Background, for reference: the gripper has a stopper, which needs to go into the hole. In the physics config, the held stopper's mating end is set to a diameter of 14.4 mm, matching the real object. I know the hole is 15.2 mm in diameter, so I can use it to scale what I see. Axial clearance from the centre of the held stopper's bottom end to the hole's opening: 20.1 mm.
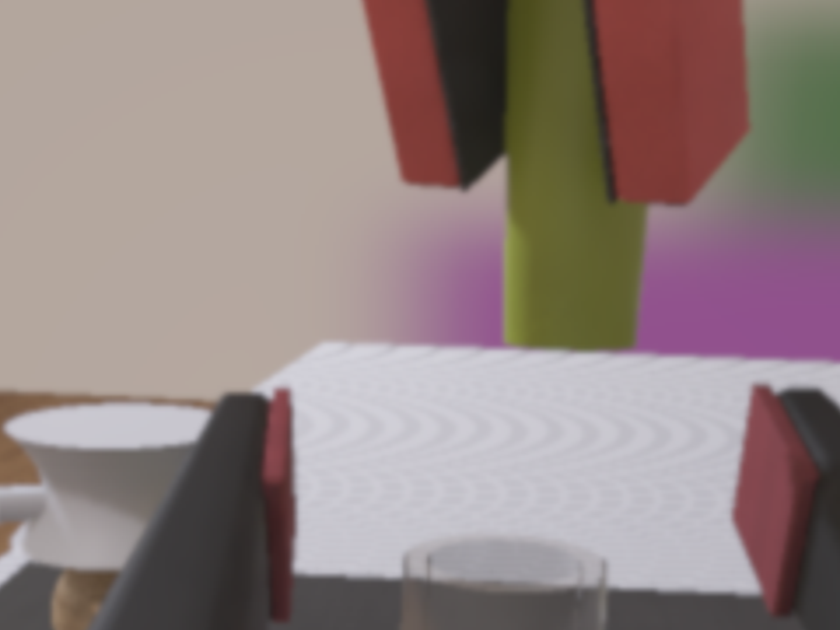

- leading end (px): x=569, y=343
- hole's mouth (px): x=504, y=560
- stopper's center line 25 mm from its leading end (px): x=583, y=85
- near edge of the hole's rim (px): x=502, y=583
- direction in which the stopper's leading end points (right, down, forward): [-0.02, 0.97, 0.25]
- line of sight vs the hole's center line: 74°
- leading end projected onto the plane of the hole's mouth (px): x=559, y=534
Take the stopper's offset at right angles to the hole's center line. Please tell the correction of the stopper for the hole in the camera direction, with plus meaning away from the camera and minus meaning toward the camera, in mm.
-10.7 mm
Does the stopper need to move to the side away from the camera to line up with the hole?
No
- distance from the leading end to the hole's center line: 12.0 mm
